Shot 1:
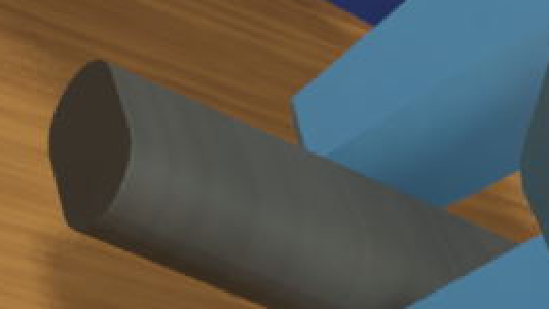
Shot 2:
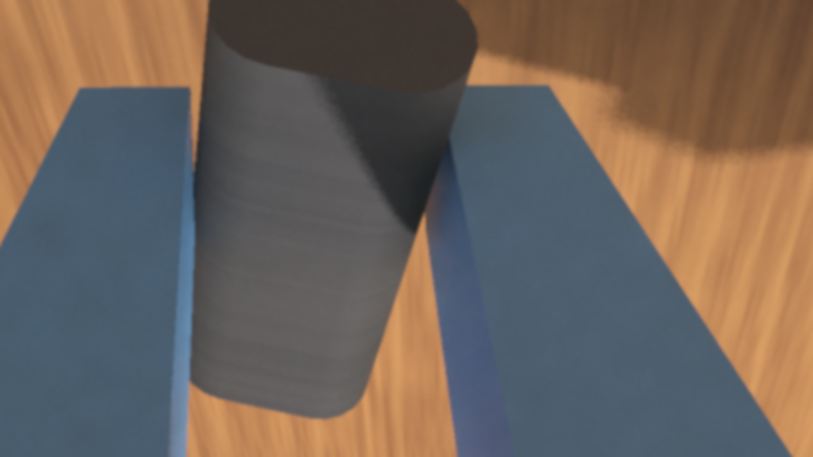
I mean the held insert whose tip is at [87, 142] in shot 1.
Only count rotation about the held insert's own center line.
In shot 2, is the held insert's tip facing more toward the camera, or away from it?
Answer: away
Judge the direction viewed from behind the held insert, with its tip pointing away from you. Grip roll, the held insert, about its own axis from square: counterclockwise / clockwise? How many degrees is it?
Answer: 11° clockwise
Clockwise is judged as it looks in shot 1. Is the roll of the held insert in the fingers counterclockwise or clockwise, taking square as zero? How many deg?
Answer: 11° counterclockwise
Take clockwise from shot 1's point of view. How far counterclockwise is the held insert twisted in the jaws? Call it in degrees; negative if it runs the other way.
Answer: 11
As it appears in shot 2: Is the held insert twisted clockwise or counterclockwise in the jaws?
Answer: clockwise
